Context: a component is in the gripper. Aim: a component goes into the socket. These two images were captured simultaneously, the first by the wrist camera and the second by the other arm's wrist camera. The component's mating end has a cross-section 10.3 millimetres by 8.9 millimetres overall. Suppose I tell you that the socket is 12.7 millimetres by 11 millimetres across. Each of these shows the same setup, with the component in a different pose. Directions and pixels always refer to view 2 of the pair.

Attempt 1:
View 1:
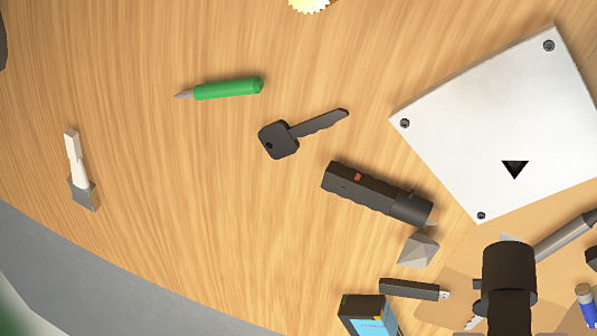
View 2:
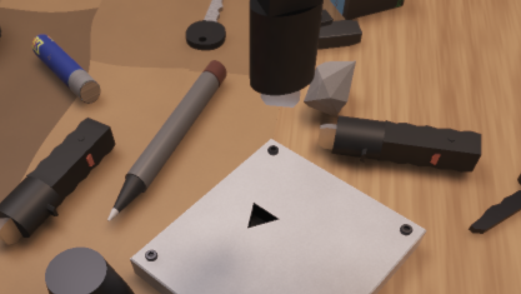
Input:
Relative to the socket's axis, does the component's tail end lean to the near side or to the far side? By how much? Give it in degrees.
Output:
Near side, 0.2°
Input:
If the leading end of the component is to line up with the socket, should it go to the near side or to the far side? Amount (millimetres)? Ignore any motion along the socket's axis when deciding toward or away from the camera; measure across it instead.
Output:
Far side, 3.9 mm
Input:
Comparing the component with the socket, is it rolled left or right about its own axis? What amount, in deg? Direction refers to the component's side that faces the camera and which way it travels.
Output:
Left, 28.5°

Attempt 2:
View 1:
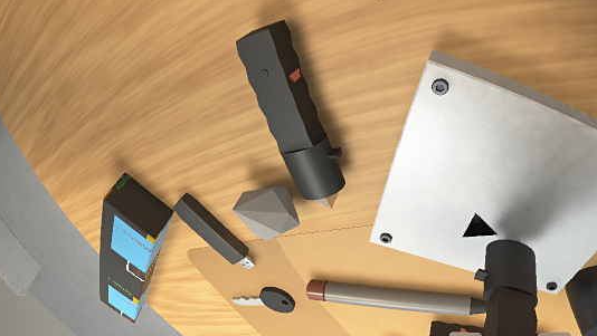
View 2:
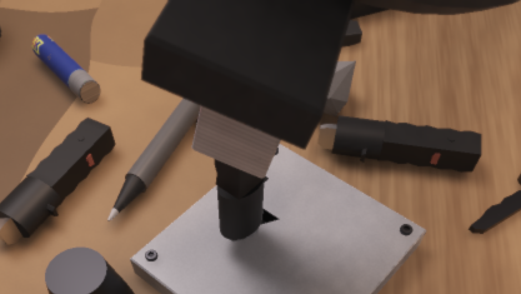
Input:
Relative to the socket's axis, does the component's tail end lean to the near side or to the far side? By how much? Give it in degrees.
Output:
Far side, 1.0°
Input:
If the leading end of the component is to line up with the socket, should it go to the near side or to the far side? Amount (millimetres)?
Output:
Far side, 9.4 mm
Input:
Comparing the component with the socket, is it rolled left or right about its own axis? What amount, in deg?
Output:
0.0°

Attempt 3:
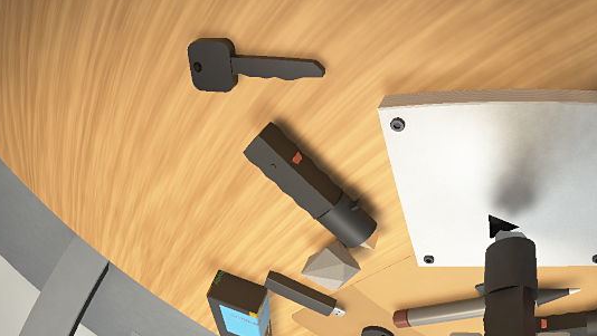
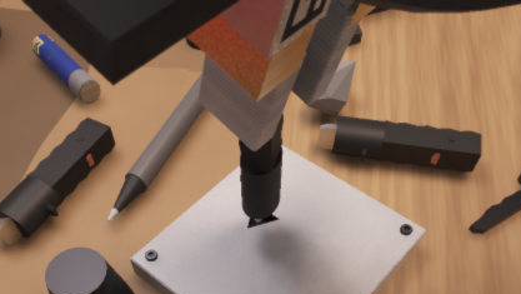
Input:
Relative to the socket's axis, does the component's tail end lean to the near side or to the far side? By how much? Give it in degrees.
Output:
Far side, 0.7°
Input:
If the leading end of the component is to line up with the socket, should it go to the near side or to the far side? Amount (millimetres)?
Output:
Far side, 5.2 mm
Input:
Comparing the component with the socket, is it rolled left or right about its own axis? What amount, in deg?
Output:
Right, 23.6°

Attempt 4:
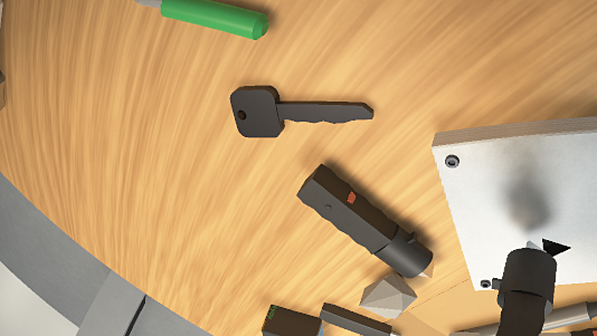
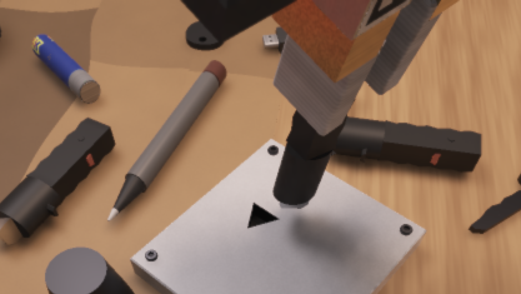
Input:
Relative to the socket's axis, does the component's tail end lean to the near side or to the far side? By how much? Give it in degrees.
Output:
Far side, 2.8°
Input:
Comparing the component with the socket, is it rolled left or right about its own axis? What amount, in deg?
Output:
Left, 12.6°

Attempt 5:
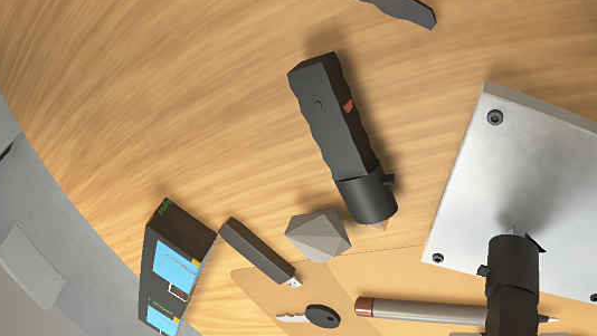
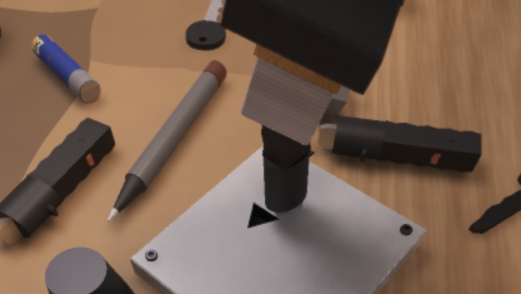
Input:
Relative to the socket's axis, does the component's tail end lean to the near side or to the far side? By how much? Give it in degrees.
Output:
Far side, 2.3°
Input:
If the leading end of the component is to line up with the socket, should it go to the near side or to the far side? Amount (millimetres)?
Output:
Near side, 2.7 mm
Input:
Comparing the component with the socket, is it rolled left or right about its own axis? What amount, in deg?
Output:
Left, 5.3°

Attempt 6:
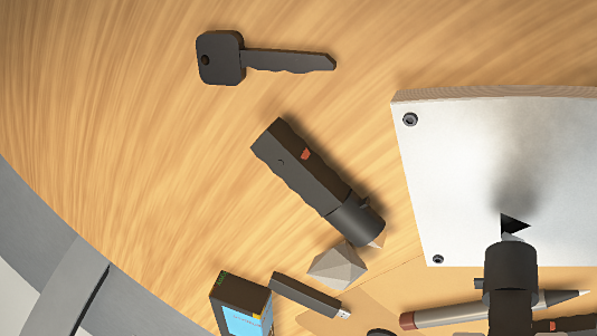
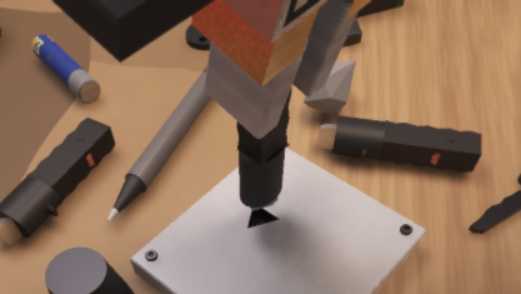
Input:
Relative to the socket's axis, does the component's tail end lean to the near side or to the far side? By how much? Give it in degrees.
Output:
0.0°
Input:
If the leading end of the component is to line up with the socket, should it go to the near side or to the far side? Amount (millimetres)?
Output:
0.0 mm
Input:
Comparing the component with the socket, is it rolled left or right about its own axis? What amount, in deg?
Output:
0.0°
